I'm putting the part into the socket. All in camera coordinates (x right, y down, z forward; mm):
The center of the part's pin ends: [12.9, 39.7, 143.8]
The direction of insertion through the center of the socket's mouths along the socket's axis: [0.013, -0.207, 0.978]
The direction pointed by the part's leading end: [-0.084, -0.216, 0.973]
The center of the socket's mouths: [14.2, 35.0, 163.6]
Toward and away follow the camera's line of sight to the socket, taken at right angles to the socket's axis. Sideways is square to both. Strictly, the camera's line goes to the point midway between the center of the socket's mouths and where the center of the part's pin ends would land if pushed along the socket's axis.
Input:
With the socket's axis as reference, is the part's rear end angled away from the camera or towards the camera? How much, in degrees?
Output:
1.5° away

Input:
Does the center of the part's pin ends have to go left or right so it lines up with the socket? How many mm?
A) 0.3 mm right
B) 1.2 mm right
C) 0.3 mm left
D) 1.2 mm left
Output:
B

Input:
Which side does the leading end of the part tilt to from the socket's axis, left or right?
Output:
left

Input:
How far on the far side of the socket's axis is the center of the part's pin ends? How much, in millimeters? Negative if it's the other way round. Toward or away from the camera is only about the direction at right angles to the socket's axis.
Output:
0.3
